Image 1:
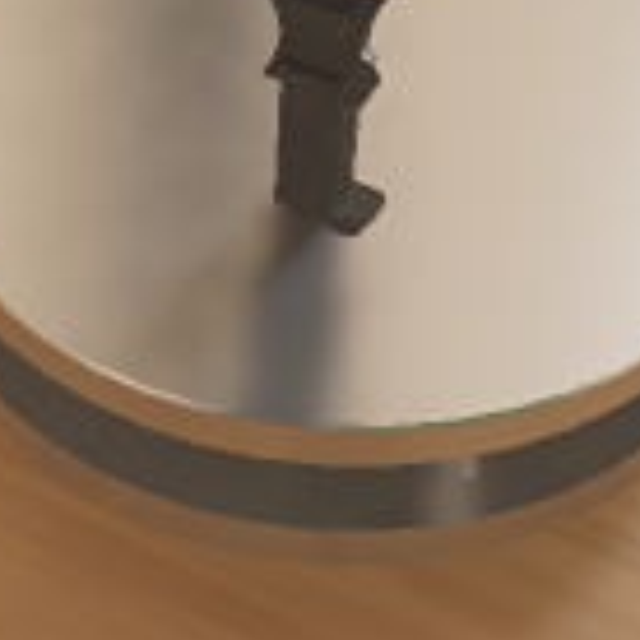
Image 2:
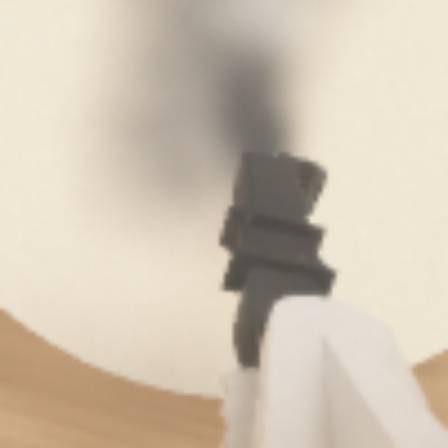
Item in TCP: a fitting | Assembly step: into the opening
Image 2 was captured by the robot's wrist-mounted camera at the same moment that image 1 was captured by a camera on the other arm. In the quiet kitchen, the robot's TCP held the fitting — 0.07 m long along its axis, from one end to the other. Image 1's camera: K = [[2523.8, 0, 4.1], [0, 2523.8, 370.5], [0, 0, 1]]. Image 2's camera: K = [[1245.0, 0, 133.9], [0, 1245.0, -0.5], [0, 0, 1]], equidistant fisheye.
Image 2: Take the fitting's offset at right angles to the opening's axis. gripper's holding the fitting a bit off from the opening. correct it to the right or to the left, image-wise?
to the right

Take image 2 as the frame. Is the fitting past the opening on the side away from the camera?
No

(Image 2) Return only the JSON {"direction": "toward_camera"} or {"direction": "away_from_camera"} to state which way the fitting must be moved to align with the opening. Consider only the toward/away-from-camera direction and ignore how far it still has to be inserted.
{"direction": "away_from_camera"}
